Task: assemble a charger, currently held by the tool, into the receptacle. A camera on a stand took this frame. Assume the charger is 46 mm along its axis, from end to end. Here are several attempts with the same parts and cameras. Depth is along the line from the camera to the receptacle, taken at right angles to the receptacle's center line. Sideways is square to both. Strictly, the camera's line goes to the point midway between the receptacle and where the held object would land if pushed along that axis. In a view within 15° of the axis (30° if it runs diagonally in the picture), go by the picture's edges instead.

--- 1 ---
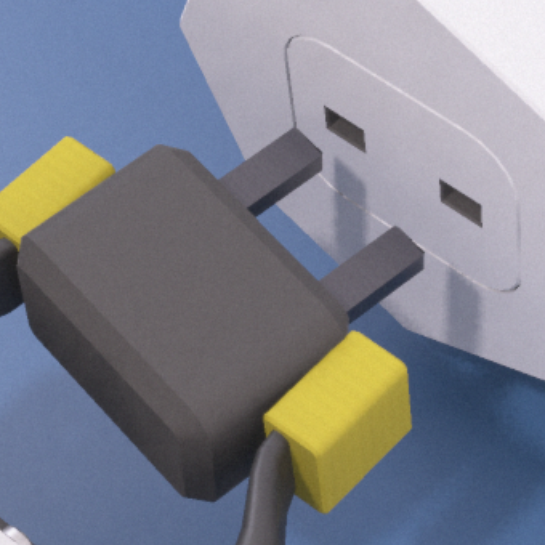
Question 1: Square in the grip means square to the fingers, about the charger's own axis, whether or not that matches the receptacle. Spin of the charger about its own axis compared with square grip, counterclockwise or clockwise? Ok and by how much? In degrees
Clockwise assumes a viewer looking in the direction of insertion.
6° clockwise
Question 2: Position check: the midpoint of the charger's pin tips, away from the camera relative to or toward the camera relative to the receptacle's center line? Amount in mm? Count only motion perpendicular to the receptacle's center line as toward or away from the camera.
2 mm toward
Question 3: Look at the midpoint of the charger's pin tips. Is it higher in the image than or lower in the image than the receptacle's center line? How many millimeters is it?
1 mm higher
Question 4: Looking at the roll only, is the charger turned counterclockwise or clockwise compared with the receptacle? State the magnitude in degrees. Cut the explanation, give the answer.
6° clockwise
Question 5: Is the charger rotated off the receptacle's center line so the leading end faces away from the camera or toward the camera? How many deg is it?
5° toward
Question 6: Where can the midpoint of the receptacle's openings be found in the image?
(402, 166)
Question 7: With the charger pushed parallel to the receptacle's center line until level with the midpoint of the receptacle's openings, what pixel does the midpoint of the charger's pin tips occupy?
(401, 156)

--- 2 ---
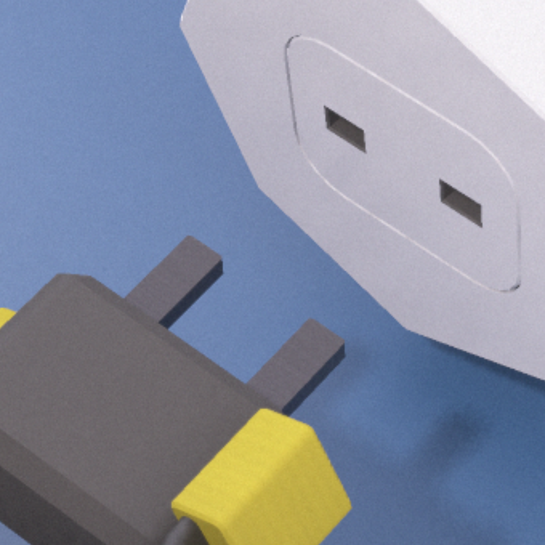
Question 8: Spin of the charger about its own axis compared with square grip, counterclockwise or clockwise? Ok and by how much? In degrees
26° clockwise
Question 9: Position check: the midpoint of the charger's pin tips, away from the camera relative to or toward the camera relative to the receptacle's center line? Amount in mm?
0 mm
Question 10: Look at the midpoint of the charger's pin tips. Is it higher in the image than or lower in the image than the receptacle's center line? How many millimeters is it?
0 mm
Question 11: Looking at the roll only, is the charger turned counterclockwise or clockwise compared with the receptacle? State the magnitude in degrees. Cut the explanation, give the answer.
5° clockwise
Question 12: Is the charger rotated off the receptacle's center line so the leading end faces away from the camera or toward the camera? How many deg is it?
1° away
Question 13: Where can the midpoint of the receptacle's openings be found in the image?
(402, 166)
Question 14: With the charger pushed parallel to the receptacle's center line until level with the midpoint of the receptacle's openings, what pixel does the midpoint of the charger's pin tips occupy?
(402, 166)
